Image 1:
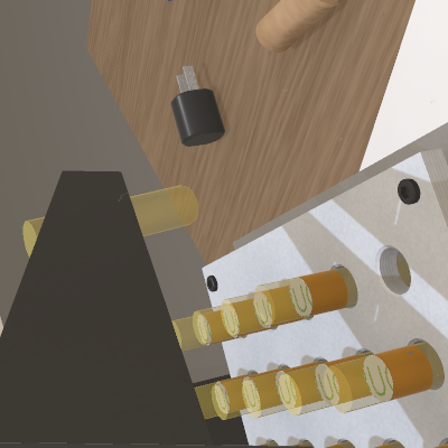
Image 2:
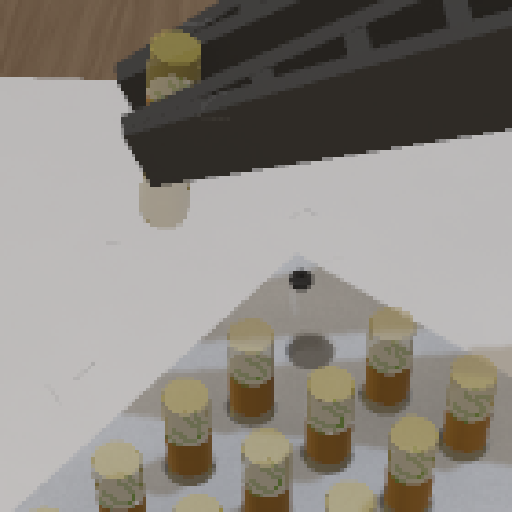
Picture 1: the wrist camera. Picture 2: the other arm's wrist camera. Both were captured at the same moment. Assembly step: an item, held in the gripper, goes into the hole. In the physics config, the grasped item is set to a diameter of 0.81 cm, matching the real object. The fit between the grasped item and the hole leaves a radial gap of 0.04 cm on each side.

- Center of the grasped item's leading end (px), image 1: (188, 204)
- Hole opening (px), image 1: (392, 271)
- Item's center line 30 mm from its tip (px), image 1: (49, 238)
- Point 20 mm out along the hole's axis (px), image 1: (300, 291)
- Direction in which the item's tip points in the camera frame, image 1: [0.89, -0.18, 0.41]
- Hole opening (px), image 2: (311, 349)
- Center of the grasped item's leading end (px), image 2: (163, 214)
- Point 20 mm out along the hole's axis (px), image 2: (313, 272)
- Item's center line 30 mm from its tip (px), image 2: (174, 67)
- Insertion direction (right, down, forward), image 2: [-0.01, 0.52, 0.86]
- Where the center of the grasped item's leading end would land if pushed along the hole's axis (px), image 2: (173, 337)
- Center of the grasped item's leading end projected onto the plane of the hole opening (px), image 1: (319, 181)

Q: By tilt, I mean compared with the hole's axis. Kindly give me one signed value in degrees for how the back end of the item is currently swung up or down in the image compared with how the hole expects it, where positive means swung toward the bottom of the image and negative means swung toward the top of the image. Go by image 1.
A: +4°

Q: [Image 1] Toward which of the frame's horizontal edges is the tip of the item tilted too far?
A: Toward the top edge

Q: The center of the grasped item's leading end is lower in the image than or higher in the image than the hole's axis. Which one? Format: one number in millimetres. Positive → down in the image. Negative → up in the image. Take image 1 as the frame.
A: -20.0

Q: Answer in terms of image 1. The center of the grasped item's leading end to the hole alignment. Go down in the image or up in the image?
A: Down

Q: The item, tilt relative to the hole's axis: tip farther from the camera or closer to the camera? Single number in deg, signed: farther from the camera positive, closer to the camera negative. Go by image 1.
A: 5

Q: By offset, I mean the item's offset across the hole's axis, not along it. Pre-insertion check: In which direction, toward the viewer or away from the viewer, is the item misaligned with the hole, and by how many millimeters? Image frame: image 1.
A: Away from the viewer, 16.7 mm

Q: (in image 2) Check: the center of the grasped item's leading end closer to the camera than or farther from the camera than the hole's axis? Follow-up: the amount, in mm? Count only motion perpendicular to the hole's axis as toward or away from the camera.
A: Farther, 3.8 mm
